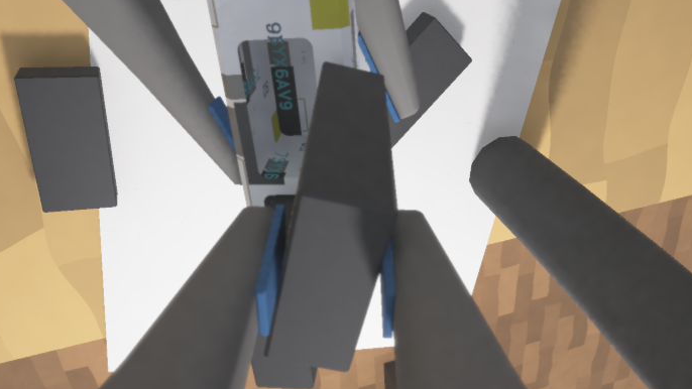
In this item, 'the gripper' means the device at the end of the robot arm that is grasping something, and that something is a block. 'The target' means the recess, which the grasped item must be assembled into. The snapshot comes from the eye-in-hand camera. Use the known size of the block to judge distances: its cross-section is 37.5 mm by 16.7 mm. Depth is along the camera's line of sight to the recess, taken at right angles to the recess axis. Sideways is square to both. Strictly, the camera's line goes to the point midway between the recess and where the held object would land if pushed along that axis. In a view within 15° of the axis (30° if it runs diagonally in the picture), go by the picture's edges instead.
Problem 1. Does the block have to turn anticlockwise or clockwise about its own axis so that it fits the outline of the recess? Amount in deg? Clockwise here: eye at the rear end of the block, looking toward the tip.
17° anticlockwise
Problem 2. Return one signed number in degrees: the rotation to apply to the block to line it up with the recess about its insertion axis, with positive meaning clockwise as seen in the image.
-17
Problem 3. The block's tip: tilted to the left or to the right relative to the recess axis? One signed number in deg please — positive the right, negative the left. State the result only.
-4
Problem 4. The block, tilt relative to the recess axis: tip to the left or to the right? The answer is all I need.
Left
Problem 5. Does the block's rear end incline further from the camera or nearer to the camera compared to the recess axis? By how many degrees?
4° nearer
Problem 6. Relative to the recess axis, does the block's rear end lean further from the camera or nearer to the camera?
Nearer
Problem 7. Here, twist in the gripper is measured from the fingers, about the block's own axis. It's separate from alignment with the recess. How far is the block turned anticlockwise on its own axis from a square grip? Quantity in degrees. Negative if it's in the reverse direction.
-12
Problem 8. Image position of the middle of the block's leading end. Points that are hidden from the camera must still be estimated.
(339, 132)
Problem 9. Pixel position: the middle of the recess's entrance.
(283, 113)
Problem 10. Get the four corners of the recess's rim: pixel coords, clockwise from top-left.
(235, 40), (311, 37), (326, 177), (259, 178)
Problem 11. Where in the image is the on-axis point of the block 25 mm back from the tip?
(335, 171)
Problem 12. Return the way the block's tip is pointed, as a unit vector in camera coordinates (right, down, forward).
[0.03, -0.52, 0.85]
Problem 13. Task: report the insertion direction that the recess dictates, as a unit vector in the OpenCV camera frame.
[0.12, -0.55, 0.83]
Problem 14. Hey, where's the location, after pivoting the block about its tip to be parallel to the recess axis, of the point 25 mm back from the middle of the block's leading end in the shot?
(326, 173)
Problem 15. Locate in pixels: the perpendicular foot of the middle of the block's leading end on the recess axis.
(281, 116)
